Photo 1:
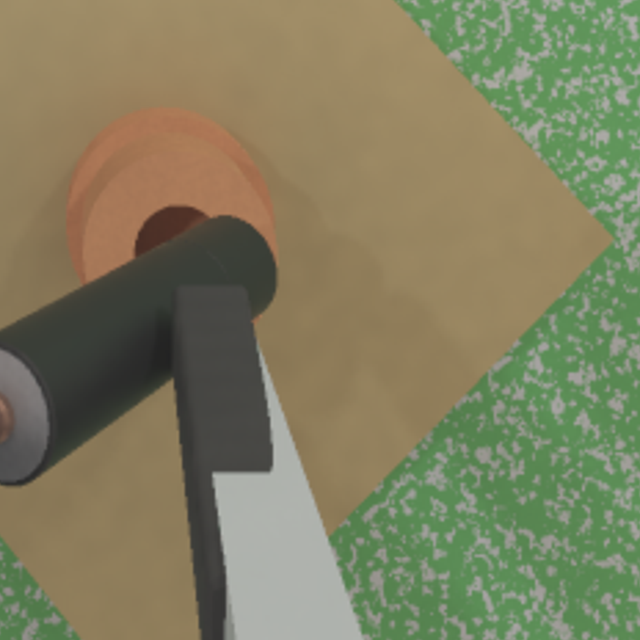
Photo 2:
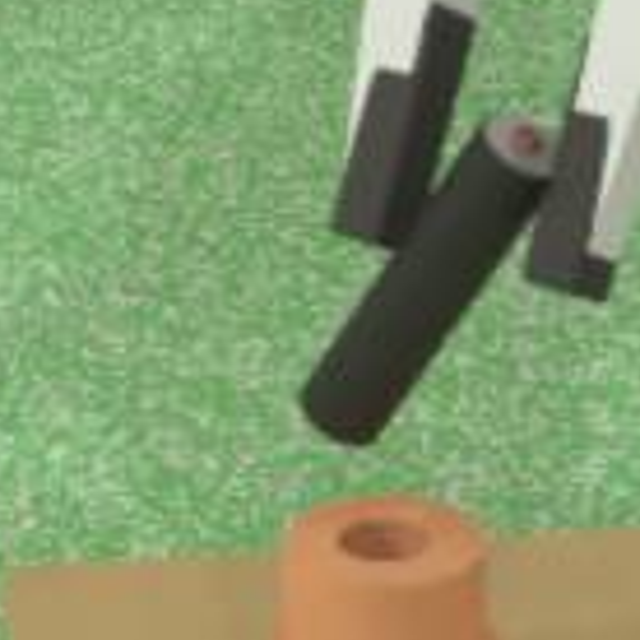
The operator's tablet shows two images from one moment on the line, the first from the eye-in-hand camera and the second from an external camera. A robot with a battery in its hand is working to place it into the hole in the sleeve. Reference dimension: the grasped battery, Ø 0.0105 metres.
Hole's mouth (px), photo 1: (180, 254)
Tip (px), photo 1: (233, 266)
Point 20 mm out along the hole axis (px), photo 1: (197, 304)
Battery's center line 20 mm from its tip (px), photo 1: (144, 322)
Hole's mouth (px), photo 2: (384, 539)
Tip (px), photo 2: (338, 414)
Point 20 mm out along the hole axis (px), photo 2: (383, 381)
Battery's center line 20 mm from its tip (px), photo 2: (420, 296)
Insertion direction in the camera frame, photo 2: [0.02, 0.91, 0.42]
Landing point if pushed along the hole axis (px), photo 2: (339, 538)
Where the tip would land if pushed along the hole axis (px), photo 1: (216, 231)
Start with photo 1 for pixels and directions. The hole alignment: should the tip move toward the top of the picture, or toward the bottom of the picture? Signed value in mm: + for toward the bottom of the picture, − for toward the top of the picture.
3
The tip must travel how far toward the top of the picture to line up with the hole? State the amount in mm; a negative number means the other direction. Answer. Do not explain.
-3
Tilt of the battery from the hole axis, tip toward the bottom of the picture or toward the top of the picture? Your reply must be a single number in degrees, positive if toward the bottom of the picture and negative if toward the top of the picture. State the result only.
-2.0
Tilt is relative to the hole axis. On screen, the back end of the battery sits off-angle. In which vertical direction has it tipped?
Down
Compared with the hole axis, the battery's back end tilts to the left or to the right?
Left
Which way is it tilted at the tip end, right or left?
right
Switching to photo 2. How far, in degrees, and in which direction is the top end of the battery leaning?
27.2° to the right
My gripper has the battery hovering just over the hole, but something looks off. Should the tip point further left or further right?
Further right.
